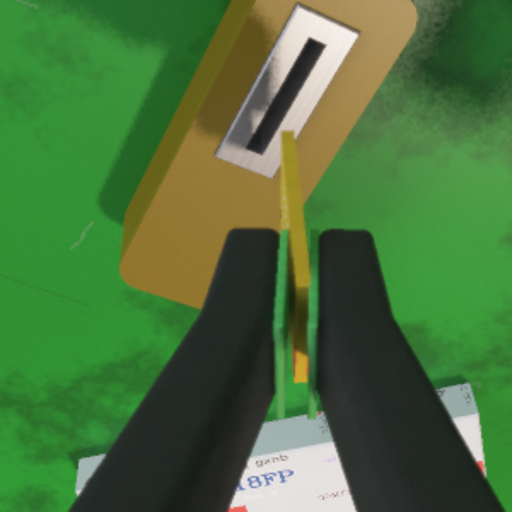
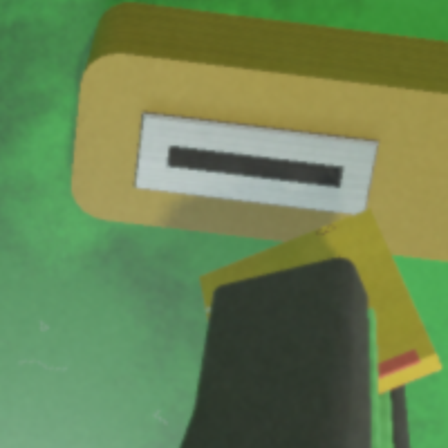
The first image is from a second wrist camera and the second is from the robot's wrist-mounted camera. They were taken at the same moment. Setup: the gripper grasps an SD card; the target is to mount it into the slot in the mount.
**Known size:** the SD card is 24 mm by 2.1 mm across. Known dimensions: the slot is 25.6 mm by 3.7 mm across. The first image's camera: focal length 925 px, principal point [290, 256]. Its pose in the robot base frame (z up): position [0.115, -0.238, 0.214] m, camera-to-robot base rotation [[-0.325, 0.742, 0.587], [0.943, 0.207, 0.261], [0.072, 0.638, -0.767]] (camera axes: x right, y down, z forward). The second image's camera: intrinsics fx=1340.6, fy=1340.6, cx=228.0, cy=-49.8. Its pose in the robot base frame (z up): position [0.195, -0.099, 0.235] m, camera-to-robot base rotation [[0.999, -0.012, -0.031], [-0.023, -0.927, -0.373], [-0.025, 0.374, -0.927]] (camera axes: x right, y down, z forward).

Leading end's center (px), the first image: [286, 183]
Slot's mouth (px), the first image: [284, 98]
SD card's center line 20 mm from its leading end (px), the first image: [295, 274]
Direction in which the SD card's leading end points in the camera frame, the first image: [-0.07, -0.75, 0.65]
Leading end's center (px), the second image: [287, 247]
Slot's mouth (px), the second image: [255, 166]
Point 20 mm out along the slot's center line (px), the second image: [254, 246]
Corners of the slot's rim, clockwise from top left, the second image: [168, 144], [344, 166], [340, 188], [166, 167]
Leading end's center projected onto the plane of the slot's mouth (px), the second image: [284, 164]
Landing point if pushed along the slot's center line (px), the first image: [278, 118]

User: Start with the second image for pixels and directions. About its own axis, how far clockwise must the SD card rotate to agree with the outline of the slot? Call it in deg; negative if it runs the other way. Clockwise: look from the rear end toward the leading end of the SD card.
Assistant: 28

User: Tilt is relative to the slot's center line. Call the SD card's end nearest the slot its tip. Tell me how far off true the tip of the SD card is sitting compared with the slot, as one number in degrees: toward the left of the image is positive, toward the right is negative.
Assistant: 9°

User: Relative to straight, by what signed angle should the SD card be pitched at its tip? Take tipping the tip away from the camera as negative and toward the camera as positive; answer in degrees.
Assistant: +3°

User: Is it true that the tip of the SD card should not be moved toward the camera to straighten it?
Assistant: No

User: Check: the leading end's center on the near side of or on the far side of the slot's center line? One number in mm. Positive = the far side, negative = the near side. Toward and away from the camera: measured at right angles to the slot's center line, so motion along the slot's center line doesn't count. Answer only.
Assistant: -0.4

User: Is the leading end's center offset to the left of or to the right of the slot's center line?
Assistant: Right

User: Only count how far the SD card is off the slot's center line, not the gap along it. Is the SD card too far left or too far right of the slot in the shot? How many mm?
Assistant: Right, 4.3 mm

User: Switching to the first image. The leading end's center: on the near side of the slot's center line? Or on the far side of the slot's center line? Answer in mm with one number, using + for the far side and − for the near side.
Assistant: 4.1
